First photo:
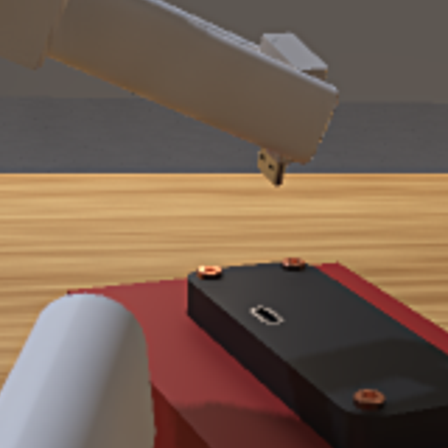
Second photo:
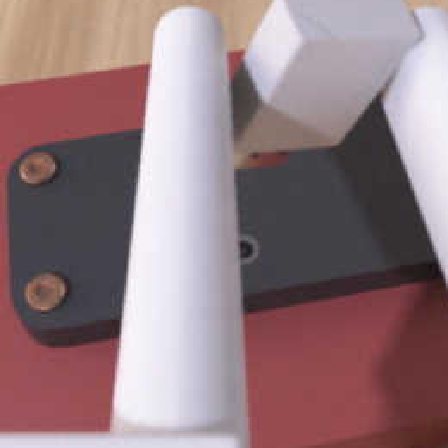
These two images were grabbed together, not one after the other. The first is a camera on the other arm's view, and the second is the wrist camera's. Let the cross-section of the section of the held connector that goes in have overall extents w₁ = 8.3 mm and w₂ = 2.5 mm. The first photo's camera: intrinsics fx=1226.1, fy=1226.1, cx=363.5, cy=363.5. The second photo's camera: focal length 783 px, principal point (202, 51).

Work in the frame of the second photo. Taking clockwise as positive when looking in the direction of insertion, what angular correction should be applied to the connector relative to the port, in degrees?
5°

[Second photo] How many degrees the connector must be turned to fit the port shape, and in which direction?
5° clockwise

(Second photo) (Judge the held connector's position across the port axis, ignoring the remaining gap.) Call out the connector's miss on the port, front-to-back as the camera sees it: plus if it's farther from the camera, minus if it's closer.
-0.8 mm

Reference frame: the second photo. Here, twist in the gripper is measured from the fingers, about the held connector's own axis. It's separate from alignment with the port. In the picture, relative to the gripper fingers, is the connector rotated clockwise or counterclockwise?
It's rotated counterclockwise.

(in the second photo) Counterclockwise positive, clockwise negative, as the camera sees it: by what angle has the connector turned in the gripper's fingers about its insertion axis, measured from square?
17°

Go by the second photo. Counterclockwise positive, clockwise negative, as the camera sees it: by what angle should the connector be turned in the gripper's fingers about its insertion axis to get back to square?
-17°

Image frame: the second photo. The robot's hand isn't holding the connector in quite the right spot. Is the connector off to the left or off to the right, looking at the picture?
It's off to the right.

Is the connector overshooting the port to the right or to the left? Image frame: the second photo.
right

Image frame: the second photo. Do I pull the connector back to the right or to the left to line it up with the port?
left

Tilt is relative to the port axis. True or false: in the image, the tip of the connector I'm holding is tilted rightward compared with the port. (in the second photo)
False

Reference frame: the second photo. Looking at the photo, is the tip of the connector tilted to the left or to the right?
To the left.

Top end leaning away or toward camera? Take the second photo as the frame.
away
